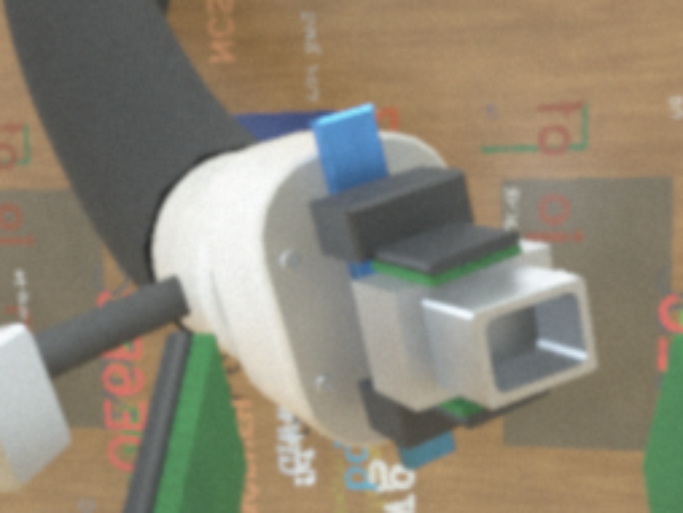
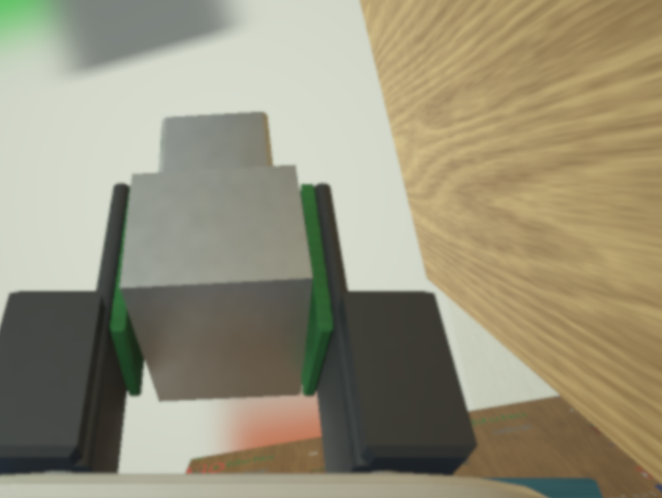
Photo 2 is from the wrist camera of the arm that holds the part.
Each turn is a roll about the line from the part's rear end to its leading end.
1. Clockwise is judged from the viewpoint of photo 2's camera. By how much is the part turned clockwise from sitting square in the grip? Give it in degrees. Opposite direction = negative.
-3

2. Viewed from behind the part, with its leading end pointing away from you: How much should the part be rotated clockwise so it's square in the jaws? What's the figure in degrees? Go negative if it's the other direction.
3
